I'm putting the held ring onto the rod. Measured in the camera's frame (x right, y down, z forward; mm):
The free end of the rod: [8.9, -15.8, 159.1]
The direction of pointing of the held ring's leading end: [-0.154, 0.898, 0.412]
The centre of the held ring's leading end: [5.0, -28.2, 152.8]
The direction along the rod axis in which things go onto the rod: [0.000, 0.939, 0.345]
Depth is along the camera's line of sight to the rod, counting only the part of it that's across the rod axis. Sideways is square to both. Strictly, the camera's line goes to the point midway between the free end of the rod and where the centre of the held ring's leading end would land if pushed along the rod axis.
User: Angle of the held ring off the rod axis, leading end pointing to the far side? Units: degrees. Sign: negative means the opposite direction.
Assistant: 4
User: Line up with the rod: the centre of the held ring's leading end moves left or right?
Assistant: Right
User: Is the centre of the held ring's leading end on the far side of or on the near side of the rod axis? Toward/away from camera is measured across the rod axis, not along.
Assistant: Near side
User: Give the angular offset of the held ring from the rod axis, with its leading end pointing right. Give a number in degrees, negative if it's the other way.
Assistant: -9
